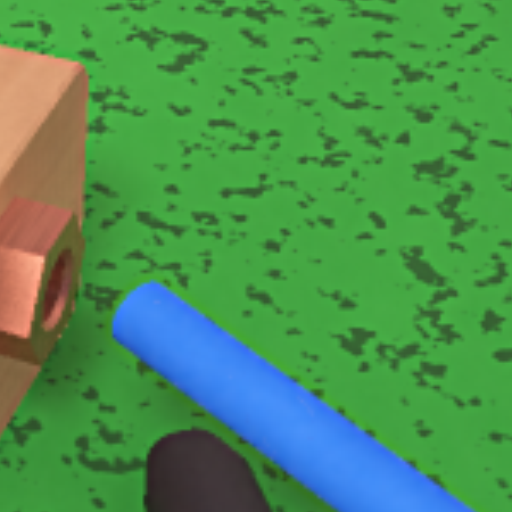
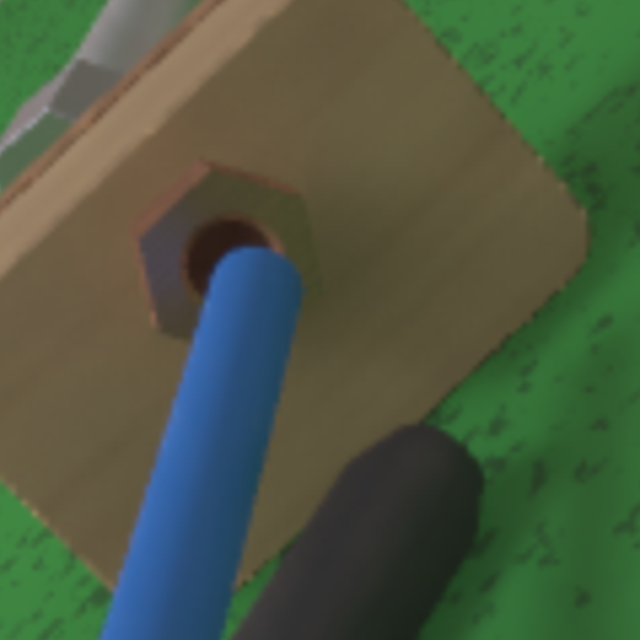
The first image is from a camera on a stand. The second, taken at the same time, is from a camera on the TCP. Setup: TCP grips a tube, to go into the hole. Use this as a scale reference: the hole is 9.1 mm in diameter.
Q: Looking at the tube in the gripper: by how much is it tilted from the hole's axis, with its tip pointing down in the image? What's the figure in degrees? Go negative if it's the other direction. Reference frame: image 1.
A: -19

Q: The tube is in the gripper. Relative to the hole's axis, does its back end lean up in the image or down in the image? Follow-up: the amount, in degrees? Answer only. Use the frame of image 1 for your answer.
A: 19° down

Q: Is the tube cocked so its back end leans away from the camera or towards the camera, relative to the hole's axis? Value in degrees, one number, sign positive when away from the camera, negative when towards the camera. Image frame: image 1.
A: -19
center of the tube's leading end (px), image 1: (138, 312)
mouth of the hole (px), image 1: (57, 289)
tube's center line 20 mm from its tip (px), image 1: (261, 404)
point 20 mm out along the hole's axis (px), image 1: (214, 332)
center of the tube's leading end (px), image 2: (257, 287)
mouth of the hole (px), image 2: (232, 265)
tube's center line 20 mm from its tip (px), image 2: (226, 404)
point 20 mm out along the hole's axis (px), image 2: (268, 307)
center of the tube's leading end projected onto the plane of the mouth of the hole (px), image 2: (239, 266)
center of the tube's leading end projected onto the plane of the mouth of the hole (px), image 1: (59, 291)
